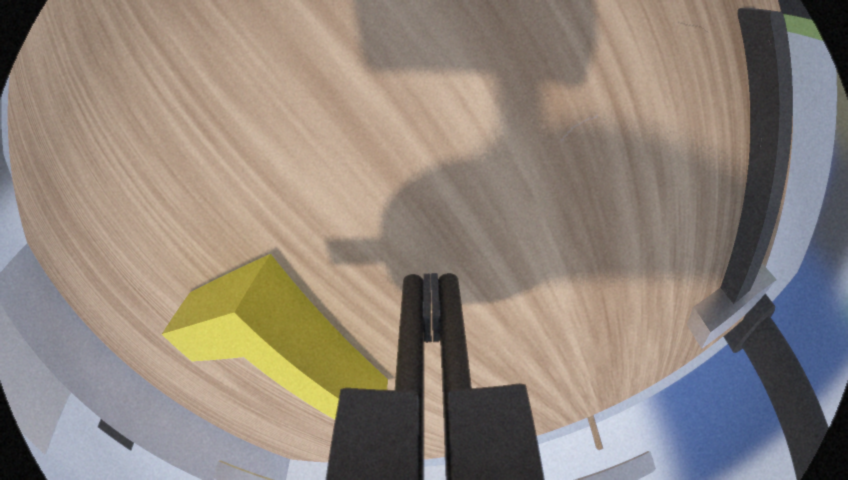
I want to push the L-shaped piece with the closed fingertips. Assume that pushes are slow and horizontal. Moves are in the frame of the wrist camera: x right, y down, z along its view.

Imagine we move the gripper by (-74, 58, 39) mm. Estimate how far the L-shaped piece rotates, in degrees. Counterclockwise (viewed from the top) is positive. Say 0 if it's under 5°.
-39

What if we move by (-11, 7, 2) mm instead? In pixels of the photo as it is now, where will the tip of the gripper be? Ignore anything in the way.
(399, 303)

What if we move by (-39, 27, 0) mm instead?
(328, 352)
